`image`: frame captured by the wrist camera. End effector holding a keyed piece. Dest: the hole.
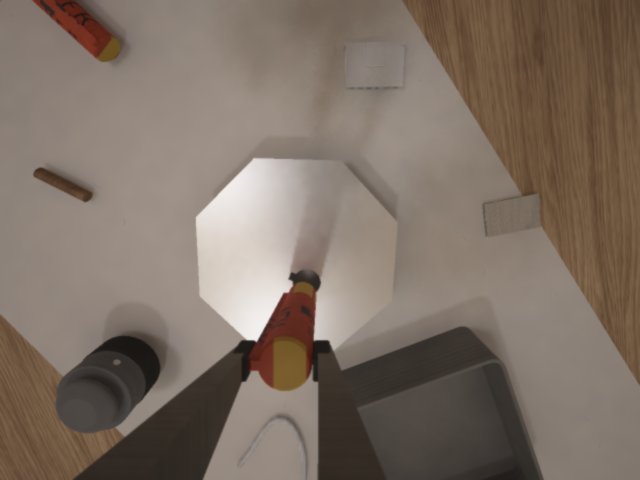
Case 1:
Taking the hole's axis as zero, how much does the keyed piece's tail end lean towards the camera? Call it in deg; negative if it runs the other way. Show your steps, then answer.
If it were straight, the keyed piece would be seen about 24° from end-on
It's seen about 14° from end-on
Its tail end leans 24 - 14 = 10° towards the camera, so its tip points away from the camera
Answer: 10

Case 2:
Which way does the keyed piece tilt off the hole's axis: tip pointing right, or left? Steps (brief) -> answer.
Tip at [302, 295]
50 mm back along its center line: [295, 320]
If it were straight, that would be at [297, 337]
The difference has a component of 3.1 px left
At about 2.01 px/mm, that's 3.1 / 2.01 = 1.5 mm
Its tail end leans asin(1.5 / 50) = 2° that way, so its tip points right
Answer: Right

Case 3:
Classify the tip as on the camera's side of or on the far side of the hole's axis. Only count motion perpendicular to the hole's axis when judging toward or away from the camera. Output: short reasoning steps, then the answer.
Tip at [302, 295], hole at [306, 282]
Gap along the axis ≈ 12.8 mm
Pushed straight in, it lands at [303, 288]
Its miss has a component of 5.9 px away from the camera
Scale that way ≈ 1.33 px/mm
Offset = 5.9 / 1.33 = 4.4 mm
Answer: Far side

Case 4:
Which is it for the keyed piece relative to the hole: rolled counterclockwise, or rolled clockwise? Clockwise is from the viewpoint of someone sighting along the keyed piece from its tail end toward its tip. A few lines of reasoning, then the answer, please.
Across its tip, its midline runs from [287, 295] to [317, 295]
Matched to the hole, that would run from [288, 289] to [316, 301]
So it's rolled about 24° counterclockwise
Answer: Counterclockwise
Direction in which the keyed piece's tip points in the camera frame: [0.01, -0.01, 1.00]
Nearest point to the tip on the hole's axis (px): [305, 289]
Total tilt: 10°
